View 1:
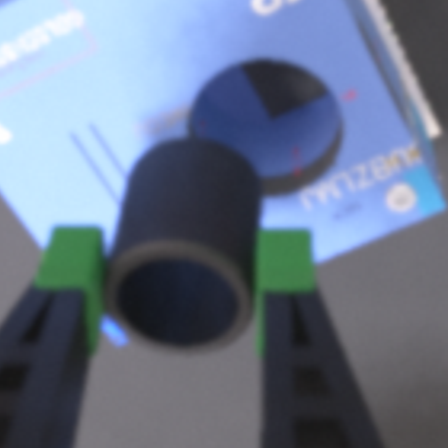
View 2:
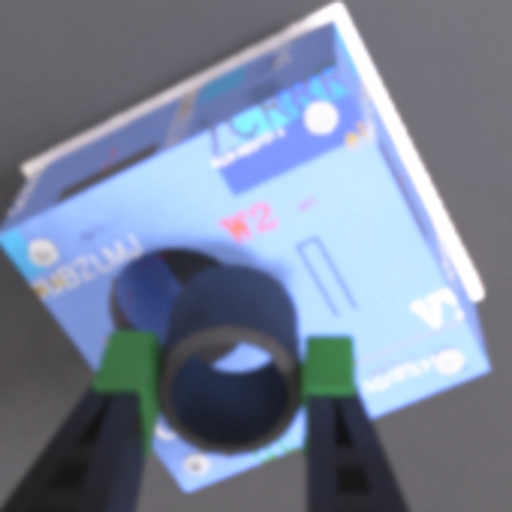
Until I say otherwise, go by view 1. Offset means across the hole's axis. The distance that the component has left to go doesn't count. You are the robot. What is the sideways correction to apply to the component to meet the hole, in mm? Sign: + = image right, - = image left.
+10 mm

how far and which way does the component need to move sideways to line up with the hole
10 mm right

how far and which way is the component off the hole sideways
10 mm left

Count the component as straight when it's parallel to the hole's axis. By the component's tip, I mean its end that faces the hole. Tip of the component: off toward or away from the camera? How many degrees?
Toward, 7°

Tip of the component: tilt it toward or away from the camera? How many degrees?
Away, 7°

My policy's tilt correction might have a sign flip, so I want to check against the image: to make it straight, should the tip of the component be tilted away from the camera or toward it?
The tip should be tilted away from the camera.

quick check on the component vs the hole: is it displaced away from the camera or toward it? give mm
away from the camera, 5 mm

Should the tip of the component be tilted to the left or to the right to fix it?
The tip should be tilted to the left.
